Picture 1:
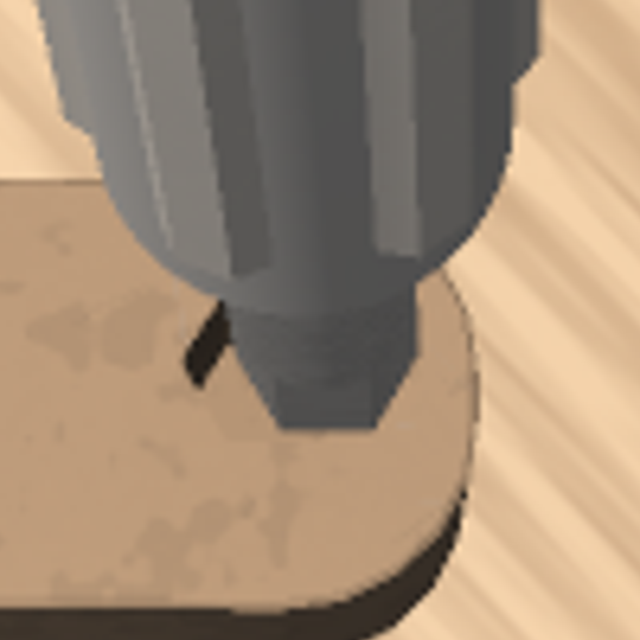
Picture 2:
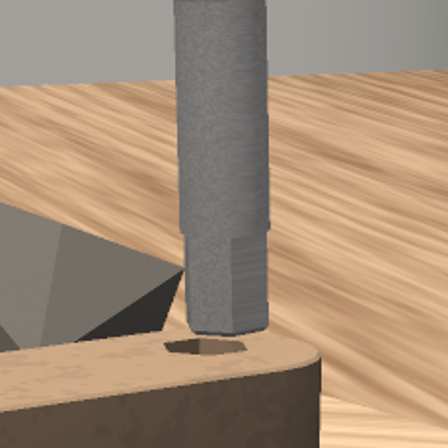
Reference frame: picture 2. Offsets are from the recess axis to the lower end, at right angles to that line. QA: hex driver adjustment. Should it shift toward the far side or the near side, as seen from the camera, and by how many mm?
Near side, 1 mm
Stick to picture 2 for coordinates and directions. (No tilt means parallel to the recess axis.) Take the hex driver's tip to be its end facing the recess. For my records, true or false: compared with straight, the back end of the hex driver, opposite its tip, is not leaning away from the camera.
True
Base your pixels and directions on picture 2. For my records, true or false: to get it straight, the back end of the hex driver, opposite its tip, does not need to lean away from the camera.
False
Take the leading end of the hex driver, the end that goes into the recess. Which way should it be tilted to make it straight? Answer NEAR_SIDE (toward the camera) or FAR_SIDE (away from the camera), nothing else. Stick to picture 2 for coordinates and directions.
NEAR_SIDE
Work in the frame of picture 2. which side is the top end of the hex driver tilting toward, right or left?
left
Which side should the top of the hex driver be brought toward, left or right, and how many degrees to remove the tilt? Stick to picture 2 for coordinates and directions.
Right, 2°
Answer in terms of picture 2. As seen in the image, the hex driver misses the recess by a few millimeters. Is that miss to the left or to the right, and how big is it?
To the right, 2 mm
